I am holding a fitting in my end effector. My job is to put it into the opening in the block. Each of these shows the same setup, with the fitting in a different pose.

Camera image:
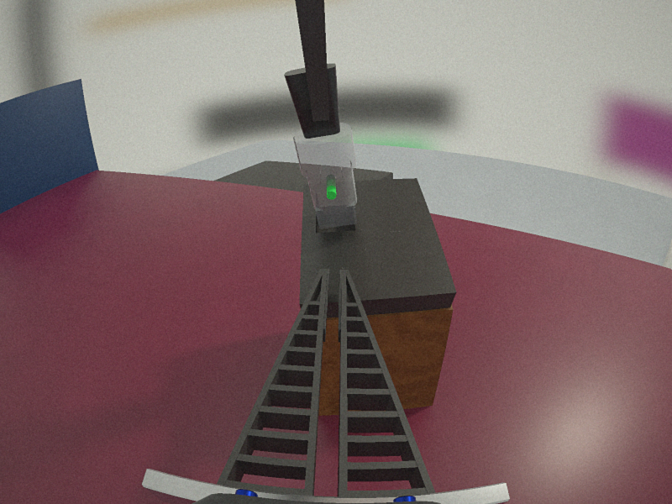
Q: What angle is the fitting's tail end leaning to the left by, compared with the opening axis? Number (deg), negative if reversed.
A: 6

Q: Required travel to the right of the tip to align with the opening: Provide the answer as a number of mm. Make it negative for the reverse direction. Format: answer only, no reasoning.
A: -2

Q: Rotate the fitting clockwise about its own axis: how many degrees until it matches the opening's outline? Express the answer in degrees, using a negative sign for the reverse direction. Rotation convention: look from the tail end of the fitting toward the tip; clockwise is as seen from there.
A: 0

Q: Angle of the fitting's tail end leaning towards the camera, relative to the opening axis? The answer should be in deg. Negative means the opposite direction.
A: -7

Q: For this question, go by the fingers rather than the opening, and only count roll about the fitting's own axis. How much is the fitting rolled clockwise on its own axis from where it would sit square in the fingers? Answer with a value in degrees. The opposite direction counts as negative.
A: 0

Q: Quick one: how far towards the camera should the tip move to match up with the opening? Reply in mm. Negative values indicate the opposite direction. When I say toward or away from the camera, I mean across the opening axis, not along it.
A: -3
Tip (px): (337, 216)
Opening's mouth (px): (334, 218)

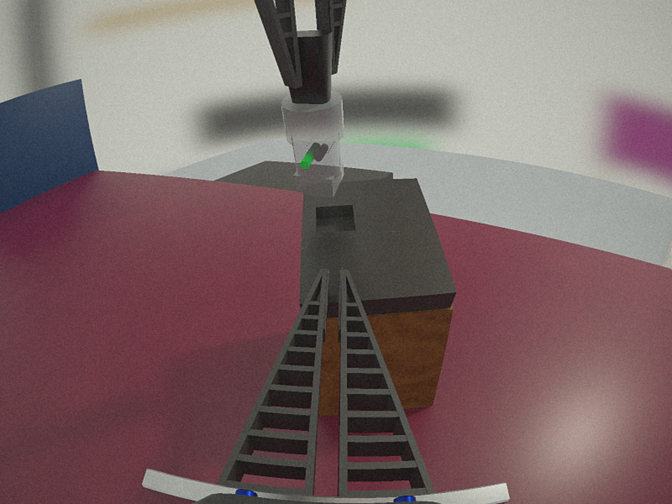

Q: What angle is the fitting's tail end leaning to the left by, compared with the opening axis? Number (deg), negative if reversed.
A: 1

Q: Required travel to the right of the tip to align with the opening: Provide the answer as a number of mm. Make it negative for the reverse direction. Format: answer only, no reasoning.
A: 6

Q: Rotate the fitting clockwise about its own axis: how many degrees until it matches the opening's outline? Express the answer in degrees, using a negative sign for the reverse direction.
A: -19

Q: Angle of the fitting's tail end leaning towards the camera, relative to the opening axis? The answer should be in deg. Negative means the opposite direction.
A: 0

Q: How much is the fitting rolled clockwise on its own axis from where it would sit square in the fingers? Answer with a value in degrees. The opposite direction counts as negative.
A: -27

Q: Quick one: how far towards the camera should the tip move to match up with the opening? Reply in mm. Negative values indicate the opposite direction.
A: 6
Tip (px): (320, 184)
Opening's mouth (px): (334, 218)

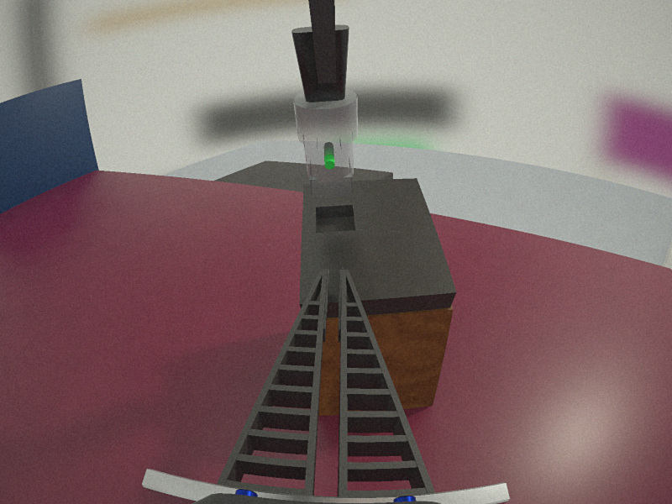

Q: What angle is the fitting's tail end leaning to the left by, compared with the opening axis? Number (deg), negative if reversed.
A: 0

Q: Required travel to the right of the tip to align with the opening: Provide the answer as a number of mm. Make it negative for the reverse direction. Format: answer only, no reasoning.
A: 1

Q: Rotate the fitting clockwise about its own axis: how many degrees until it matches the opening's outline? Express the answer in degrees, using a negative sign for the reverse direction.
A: 0

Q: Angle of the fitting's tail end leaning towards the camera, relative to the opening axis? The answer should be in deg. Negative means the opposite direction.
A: 0

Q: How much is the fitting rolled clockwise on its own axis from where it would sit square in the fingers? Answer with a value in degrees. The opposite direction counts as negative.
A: 0
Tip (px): (331, 185)
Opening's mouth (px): (334, 218)

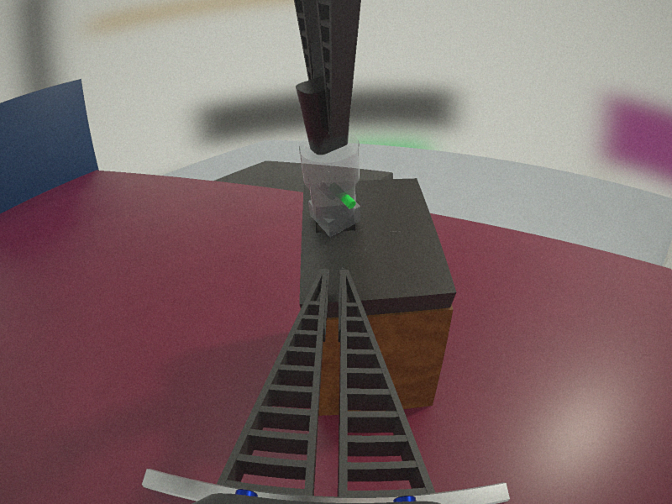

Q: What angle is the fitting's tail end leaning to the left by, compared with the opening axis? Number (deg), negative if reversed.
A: 0

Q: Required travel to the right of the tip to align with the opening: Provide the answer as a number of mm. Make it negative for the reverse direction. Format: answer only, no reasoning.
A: 0

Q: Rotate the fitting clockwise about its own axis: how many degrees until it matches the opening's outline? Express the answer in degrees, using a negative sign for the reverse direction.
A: 31

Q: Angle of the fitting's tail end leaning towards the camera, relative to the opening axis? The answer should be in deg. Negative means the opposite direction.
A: 4

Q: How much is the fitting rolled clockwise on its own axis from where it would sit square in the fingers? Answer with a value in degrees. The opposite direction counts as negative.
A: -13

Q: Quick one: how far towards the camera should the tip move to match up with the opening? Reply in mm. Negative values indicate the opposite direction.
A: -2
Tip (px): (335, 219)
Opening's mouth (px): (334, 218)

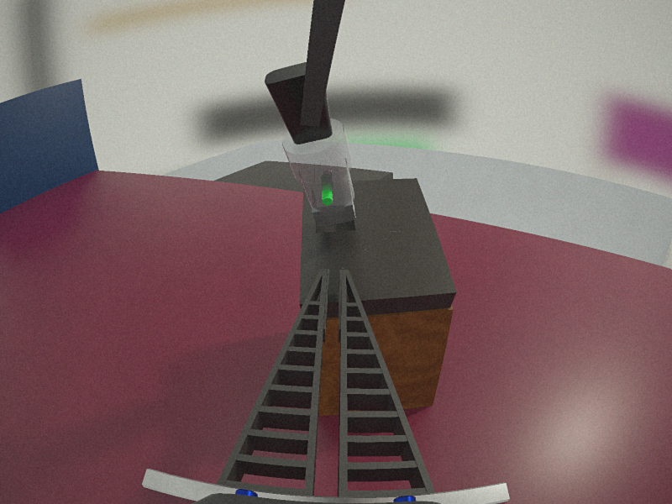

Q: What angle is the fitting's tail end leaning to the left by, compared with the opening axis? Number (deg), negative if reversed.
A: 9

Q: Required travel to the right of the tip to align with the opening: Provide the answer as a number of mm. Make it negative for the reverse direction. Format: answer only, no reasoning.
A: -1

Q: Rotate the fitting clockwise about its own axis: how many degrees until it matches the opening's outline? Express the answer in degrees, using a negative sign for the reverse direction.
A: 1

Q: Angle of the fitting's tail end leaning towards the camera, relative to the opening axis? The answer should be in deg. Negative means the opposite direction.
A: 6

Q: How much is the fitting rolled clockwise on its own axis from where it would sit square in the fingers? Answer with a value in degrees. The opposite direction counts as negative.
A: 2

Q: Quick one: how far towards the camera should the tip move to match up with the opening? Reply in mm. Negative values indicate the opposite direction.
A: -5
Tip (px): (335, 210)
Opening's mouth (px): (334, 218)

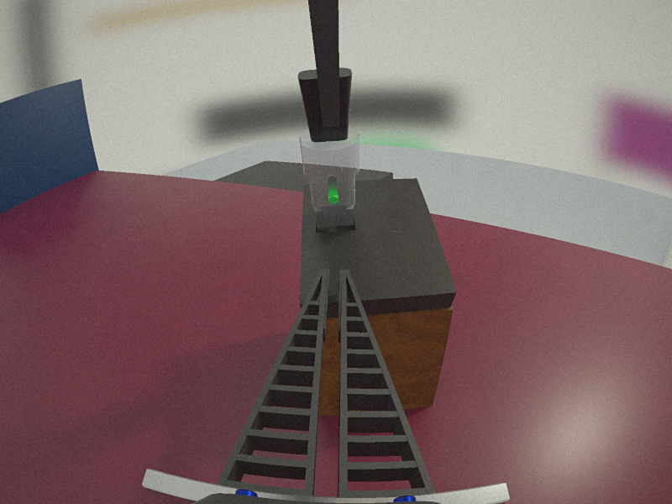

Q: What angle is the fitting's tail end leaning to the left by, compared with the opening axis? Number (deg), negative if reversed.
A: 0

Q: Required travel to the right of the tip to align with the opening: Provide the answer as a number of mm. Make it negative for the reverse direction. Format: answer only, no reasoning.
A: 0

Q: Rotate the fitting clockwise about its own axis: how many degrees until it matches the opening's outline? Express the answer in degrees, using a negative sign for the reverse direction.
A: 0

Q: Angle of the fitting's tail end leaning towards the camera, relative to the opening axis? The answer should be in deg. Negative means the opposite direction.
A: 0

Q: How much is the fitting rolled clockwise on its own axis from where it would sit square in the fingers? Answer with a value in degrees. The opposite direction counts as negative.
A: 0

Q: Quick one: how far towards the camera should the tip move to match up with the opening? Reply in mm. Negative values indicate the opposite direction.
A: 0
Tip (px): (334, 214)
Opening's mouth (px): (334, 218)

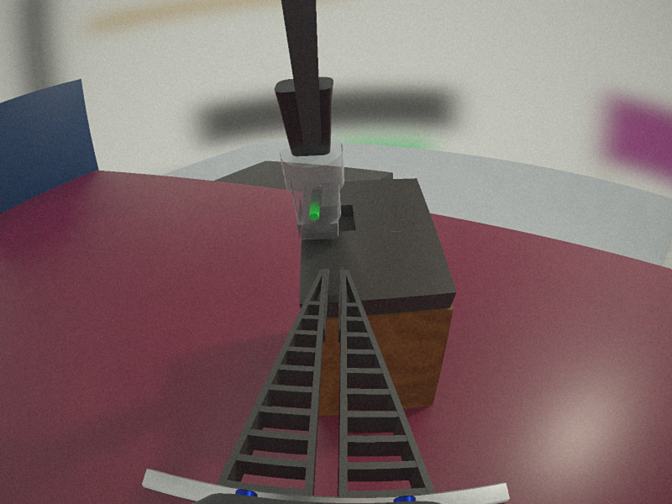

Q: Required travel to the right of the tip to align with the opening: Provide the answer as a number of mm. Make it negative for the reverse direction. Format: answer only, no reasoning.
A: 9

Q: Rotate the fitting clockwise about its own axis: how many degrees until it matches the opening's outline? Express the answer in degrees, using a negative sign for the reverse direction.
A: -3

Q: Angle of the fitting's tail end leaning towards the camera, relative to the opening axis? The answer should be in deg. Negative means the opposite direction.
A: 3

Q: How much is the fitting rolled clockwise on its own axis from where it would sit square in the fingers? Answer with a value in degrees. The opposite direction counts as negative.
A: 5

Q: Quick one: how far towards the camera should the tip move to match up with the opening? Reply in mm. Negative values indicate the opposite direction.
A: -9
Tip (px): (319, 225)
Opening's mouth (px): (334, 218)
